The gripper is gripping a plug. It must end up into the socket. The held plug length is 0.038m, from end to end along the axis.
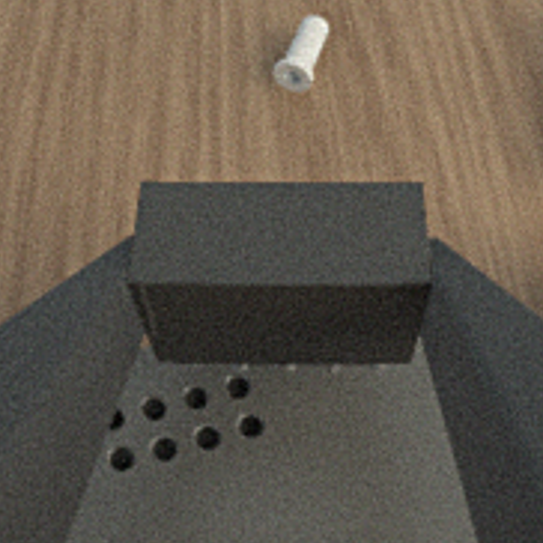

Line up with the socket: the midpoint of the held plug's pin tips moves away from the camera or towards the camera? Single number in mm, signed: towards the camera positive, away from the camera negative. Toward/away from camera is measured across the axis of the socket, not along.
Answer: +9.8

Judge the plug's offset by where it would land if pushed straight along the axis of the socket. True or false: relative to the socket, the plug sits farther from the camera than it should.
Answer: True

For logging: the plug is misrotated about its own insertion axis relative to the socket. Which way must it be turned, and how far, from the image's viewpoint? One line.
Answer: counterclockwise 18 degrees

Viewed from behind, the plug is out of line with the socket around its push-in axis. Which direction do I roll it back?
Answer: Counterclockwise

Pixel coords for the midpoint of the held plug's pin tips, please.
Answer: (285, 343)

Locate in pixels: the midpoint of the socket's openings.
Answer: (158, 428)

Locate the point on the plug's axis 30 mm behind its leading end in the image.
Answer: (281, 259)

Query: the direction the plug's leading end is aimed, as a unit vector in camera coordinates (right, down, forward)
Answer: [0.00, 0.64, 0.77]

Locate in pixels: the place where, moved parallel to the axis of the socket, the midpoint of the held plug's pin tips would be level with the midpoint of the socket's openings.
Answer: (284, 363)
